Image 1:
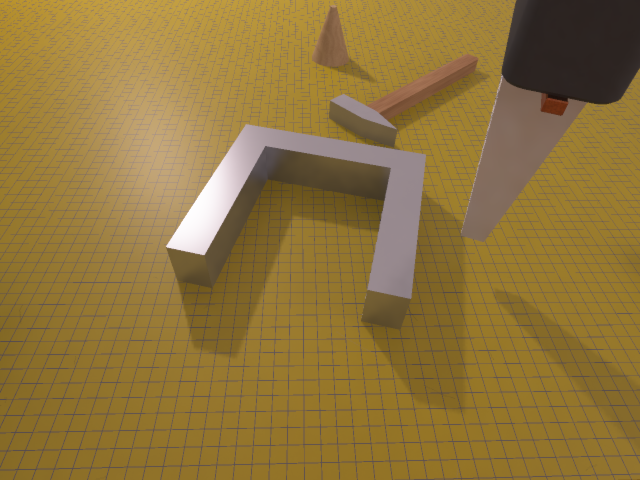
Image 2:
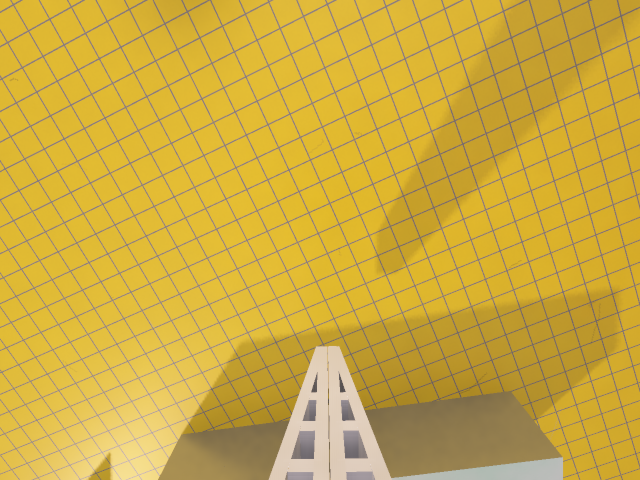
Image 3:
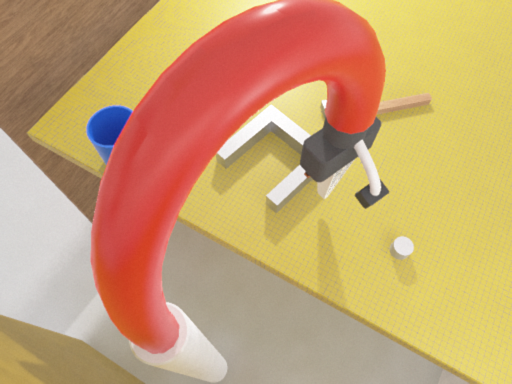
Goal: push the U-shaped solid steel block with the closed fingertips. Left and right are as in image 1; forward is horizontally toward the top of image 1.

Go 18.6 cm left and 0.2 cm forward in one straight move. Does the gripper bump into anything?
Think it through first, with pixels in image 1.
Path of the gripper's tip: (472, 235) to (206, 225)
Height above the table: 2.5 cm to 2.5 cm
After 3.1 cm, a finger hits the U-shaped solid steel block at (417, 225).
Answer: Yes.
